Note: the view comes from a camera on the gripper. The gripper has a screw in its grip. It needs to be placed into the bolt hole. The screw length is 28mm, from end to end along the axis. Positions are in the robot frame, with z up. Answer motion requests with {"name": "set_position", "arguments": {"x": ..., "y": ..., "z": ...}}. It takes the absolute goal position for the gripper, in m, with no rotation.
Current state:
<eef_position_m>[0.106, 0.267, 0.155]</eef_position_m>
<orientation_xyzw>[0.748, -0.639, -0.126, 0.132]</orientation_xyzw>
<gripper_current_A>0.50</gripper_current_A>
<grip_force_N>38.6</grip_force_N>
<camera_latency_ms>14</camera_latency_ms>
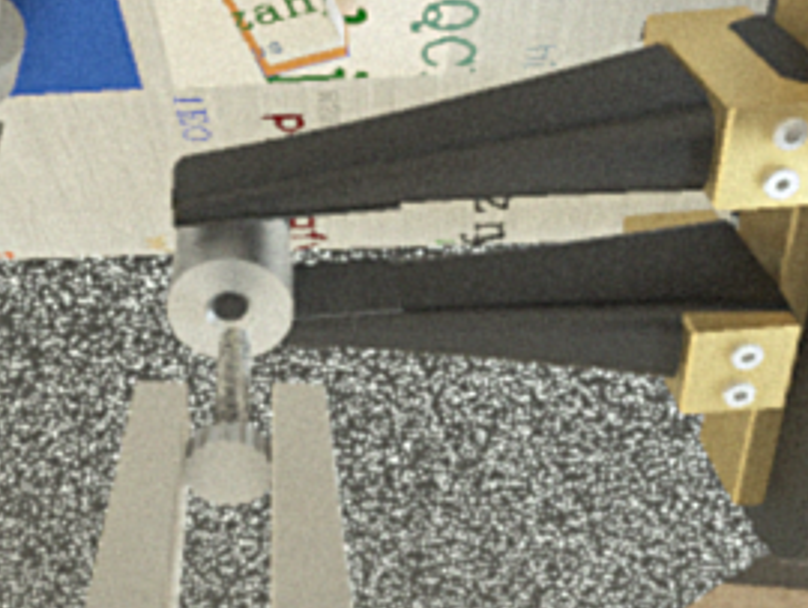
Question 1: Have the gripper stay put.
{"name": "set_position", "arguments": {"x": 0.106, "y": 0.267, "z": 0.155}}
